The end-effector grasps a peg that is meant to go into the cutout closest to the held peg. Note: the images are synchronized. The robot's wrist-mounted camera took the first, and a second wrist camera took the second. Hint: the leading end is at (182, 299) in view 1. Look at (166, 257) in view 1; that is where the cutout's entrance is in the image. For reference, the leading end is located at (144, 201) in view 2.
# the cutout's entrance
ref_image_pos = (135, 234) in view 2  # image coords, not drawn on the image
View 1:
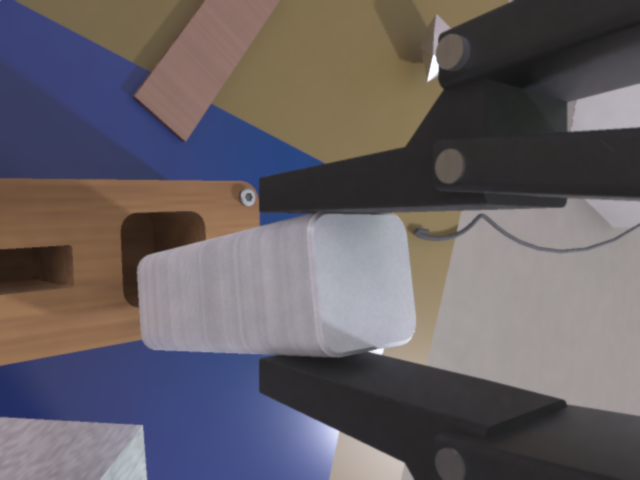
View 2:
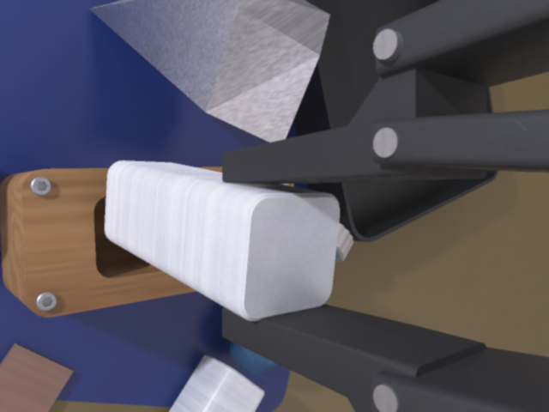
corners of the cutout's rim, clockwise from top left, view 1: (119, 212), (204, 210), (208, 298), (123, 310)
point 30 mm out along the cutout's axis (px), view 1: (219, 261)
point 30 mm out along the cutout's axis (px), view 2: (172, 241)
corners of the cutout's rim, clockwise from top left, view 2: (92, 196), (170, 193), (173, 269), (96, 280)
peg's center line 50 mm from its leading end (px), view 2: (224, 230)
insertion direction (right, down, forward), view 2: [-0.59, 0.00, 0.80]
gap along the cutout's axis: 9.1 mm
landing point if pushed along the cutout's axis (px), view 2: (134, 201)
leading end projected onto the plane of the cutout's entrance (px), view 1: (167, 296)

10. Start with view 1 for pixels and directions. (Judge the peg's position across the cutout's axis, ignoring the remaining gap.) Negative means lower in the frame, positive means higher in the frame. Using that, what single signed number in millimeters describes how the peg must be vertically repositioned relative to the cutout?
+11.8 mm

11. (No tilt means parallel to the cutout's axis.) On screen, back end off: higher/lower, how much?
Higher, 8°

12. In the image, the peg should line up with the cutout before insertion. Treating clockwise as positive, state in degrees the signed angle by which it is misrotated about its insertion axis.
+3°

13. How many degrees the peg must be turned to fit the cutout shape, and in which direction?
3° counterclockwise

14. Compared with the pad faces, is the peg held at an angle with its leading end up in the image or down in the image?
down

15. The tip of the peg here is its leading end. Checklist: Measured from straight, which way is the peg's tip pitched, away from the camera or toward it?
The tip is pitched 3° away from the camera.

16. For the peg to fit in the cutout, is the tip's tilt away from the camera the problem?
Yes

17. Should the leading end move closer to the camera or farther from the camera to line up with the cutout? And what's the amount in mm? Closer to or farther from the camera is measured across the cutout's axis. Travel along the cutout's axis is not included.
closer, 2.4 mm

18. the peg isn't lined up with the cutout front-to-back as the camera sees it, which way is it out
back, away from the camera

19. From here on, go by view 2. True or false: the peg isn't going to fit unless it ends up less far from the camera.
False

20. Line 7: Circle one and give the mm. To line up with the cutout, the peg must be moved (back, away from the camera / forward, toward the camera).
Back, away from the camera, 1.8 mm
